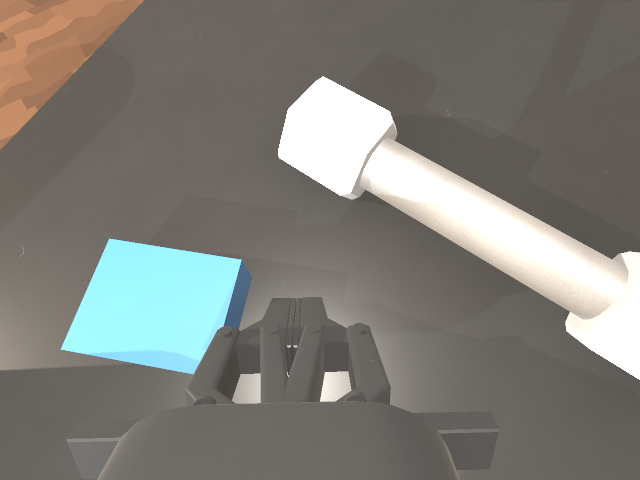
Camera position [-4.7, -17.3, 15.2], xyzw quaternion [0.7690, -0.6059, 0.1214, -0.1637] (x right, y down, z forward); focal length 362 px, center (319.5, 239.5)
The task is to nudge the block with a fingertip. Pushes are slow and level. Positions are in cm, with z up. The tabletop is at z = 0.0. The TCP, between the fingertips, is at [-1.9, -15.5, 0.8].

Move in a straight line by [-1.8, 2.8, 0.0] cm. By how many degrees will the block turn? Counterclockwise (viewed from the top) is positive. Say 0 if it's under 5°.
-38
